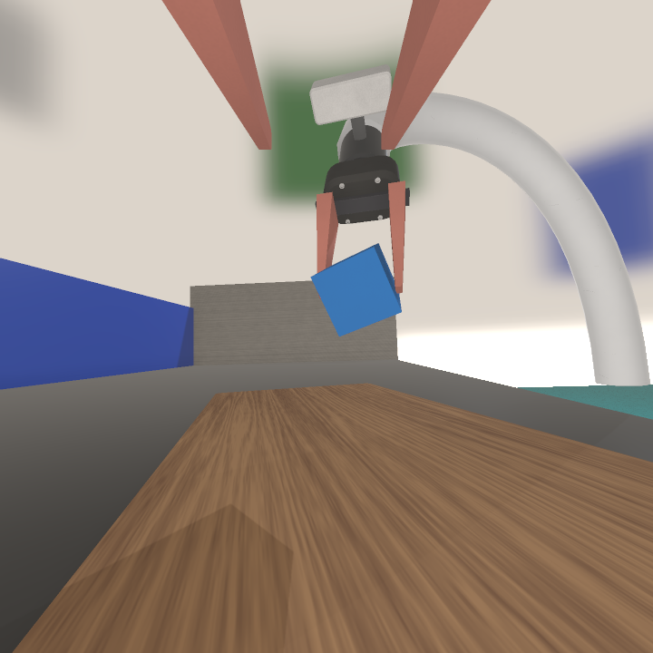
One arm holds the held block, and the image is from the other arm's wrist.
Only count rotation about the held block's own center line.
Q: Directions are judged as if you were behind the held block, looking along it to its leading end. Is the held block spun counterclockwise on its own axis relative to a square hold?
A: No
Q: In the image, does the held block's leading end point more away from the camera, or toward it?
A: Toward
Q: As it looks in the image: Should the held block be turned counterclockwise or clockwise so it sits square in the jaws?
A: Clockwise
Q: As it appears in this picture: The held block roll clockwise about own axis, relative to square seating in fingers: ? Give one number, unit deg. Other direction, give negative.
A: -19
